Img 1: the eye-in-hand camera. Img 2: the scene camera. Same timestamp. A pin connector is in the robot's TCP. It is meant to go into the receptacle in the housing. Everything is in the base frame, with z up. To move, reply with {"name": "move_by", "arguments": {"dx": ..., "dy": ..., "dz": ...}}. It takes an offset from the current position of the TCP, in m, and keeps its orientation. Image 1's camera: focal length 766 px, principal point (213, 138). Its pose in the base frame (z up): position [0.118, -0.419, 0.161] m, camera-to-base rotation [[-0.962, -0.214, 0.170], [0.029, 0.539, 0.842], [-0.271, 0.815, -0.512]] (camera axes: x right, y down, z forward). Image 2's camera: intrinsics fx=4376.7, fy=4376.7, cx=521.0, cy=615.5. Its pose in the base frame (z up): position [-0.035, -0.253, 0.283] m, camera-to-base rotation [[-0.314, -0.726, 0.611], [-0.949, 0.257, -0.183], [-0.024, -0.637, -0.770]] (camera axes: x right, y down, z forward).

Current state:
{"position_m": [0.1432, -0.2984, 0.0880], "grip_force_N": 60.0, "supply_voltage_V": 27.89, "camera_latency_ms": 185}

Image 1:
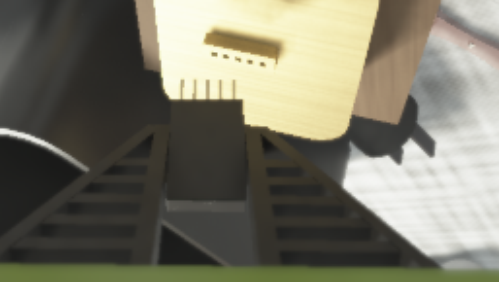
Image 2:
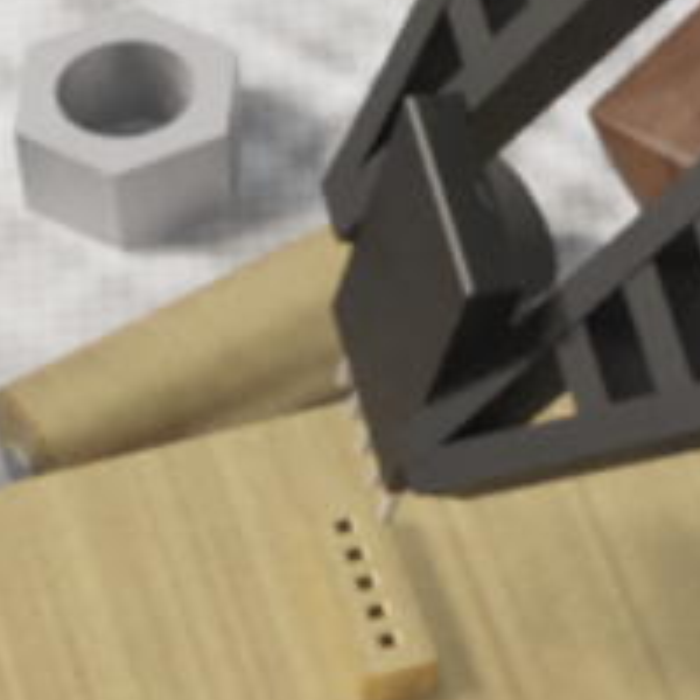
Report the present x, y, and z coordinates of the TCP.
[0.1432, -0.2984, 0.0880]
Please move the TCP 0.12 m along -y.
{"name": "move_by", "arguments": {"dx": 0.0000, "dy": -0.1200, "dz": 0.0000}}
